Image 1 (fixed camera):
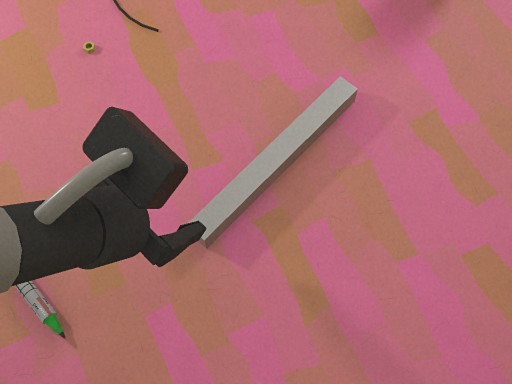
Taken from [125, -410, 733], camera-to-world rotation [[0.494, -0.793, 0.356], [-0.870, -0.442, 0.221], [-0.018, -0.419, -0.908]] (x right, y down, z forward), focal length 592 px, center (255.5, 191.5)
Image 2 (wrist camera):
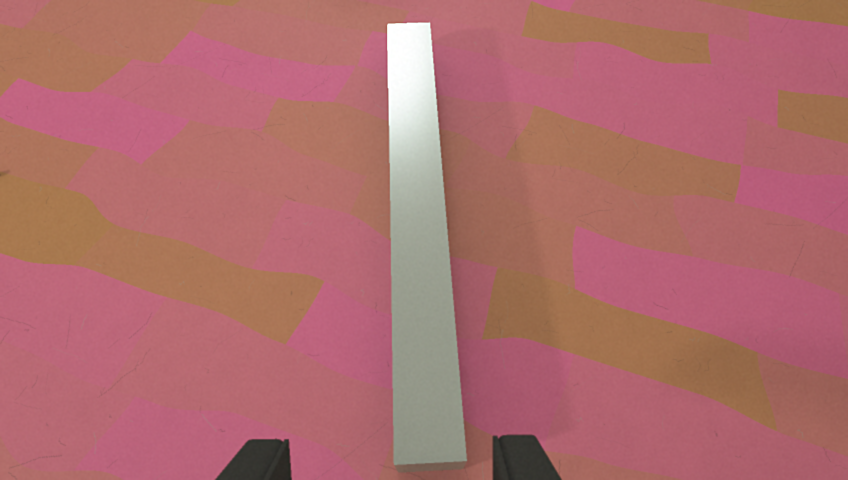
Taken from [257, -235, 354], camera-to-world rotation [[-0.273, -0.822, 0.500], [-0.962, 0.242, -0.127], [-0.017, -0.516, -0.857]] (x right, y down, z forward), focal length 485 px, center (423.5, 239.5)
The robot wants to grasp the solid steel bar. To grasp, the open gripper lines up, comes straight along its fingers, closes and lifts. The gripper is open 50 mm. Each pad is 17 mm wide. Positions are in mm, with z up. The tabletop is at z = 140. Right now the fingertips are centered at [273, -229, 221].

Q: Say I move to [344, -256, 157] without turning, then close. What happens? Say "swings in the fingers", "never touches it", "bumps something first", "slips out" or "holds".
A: swings in the fingers

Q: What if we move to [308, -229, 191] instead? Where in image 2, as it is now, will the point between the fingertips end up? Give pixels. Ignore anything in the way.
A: [373, 370]

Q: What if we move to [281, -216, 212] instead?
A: [340, 456]
